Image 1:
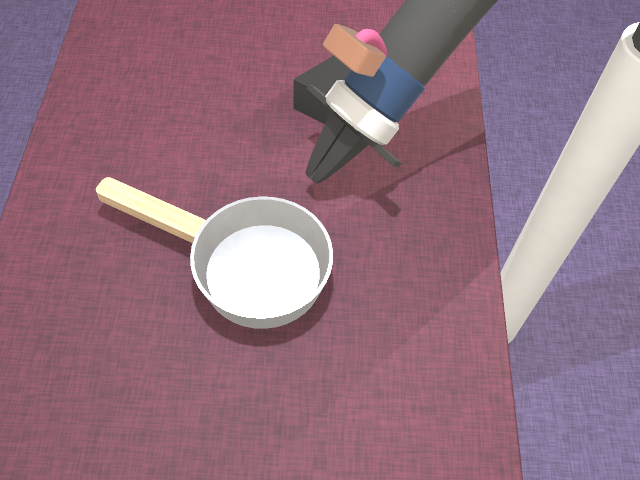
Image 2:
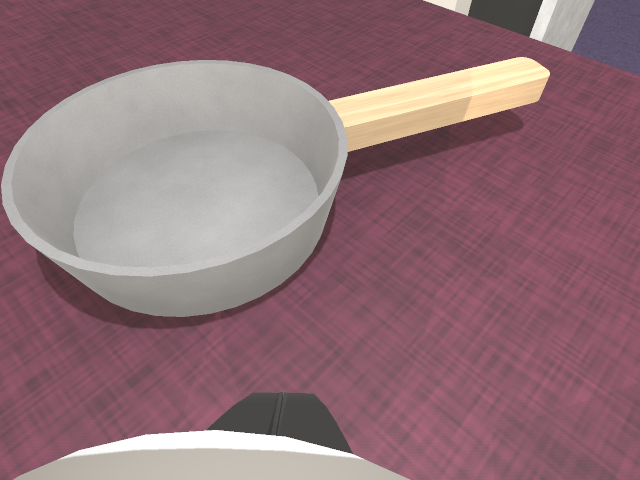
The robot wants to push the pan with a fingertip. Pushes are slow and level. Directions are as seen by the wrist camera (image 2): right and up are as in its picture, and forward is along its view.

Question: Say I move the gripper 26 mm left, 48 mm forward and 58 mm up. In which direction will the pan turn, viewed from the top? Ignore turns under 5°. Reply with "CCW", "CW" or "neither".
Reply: neither

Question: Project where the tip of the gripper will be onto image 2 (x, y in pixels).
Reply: (227, 209)

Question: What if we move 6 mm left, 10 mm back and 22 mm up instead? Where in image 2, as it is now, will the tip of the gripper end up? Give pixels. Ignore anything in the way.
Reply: (259, 328)

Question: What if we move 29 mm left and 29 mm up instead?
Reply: (181, 299)
